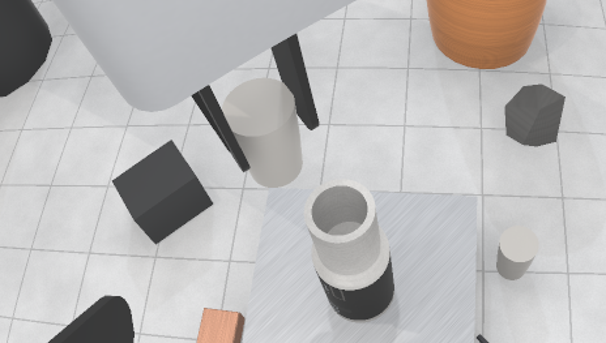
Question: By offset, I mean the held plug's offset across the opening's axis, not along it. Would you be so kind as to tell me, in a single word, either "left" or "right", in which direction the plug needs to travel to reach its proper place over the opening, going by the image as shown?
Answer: right
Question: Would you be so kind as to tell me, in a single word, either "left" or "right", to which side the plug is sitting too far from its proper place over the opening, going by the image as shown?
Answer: left
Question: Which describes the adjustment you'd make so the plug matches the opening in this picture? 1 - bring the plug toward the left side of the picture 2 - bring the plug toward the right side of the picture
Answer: 2
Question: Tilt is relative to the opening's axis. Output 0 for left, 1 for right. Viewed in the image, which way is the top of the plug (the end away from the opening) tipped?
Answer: 1
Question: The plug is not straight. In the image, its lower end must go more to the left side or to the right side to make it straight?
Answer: right
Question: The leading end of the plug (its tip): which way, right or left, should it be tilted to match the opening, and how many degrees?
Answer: Right, 2°
